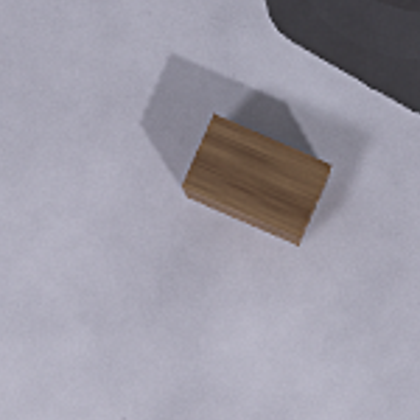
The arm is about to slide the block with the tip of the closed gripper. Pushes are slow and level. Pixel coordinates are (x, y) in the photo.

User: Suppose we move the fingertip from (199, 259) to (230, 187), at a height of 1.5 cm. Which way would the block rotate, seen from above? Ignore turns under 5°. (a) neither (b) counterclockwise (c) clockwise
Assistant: c
